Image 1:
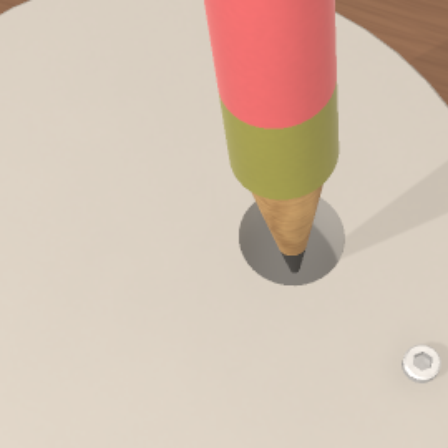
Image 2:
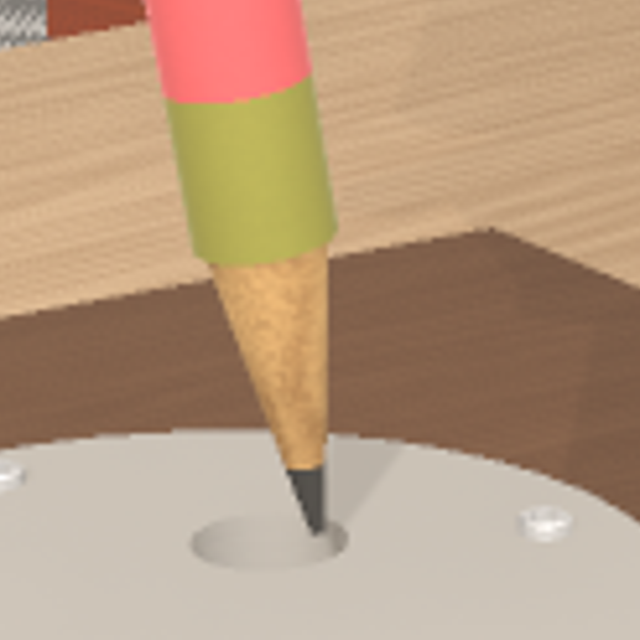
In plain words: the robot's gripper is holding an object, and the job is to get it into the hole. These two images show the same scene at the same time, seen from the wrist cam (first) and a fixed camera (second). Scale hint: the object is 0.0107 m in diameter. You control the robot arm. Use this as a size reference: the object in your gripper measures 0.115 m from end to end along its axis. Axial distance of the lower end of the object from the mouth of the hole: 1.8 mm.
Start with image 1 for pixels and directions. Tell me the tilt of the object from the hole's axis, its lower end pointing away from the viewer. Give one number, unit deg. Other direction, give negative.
-1.4
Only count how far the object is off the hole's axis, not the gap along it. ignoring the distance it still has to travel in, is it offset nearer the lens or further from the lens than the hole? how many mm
nearer the lens, 4.8 mm
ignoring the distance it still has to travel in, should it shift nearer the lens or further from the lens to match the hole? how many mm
further from the lens, 4.8 mm
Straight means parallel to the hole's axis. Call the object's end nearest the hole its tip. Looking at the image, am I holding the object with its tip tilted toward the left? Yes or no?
No
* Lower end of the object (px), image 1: (294, 268)
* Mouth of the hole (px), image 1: (291, 236)
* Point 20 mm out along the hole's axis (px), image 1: (308, 147)
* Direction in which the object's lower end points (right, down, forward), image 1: [0.12, 0.33, 0.94]
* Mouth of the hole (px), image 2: (269, 540)
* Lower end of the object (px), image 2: (317, 532)
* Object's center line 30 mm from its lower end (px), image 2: (251, 158)
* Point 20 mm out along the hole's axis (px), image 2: (258, 292)
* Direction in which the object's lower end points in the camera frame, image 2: [0.12, 0.89, 0.43]
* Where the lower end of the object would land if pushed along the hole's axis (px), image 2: (318, 554)
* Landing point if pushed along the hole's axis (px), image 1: (293, 275)
